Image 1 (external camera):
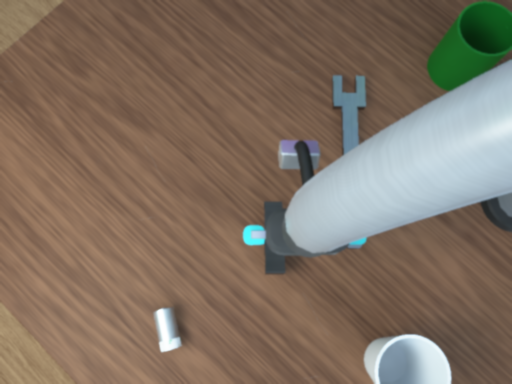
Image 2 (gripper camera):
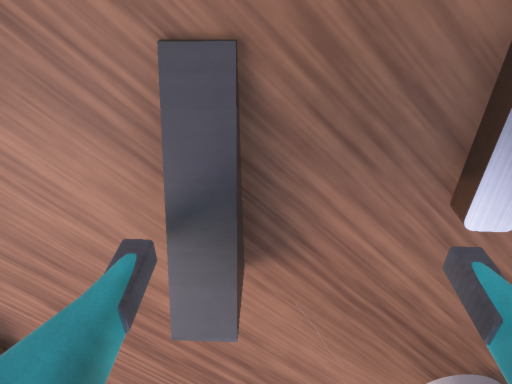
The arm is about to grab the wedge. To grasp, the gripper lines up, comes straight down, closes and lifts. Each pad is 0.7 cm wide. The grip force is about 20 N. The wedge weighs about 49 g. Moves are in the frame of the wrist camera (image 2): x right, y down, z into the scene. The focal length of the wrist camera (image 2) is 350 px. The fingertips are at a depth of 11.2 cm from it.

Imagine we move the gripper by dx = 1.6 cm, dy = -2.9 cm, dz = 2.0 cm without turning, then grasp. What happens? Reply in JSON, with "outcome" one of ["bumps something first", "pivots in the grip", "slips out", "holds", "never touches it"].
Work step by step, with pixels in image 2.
Open fingertips: (212, 167) and (457, 171)
Their height above the table: 0.3 cm
Way in: a finger hits the wedge at (201, 203).
Answer: {"outcome": "bumps something first"}

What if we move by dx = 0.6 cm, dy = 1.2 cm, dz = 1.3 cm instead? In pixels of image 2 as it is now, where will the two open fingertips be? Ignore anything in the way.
(182, 277) and (442, 284)

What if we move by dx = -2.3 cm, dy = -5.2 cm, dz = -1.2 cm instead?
(64, 76) and (385, 79)

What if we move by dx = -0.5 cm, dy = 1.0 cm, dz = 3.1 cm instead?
(165, 262) and (390, 268)
